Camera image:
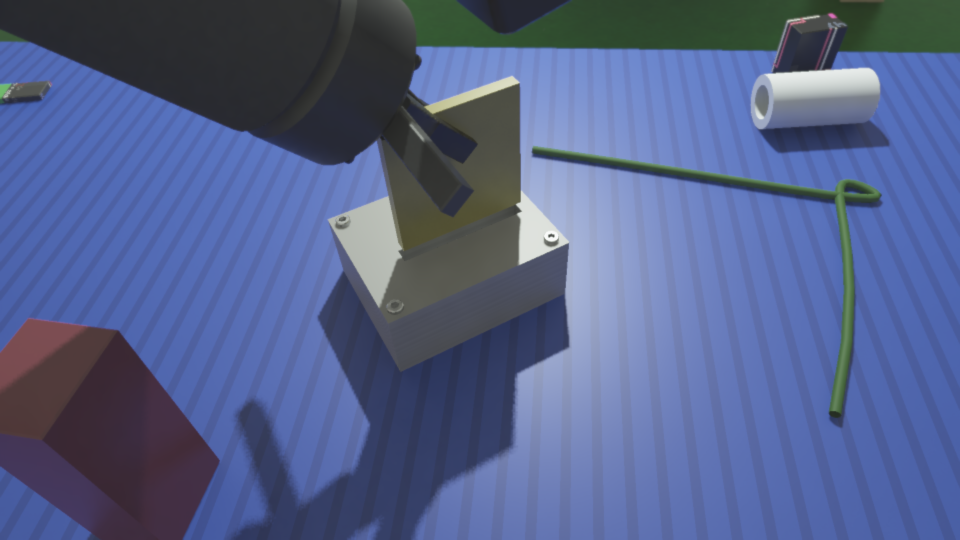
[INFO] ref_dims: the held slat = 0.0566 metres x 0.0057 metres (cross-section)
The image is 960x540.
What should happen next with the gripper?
It's lined up and straight, so guide it straight in.
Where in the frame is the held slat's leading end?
[461, 222]
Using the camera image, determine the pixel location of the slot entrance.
[461, 230]
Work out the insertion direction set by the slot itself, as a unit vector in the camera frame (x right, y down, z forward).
[0.04, 0.66, 0.75]
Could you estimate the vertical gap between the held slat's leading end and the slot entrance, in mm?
5.0 mm
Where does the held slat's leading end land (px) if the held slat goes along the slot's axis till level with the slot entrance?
[462, 230]
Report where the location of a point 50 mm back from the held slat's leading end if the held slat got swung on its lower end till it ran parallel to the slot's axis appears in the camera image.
[451, 124]
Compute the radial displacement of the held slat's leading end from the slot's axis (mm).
0.2 mm
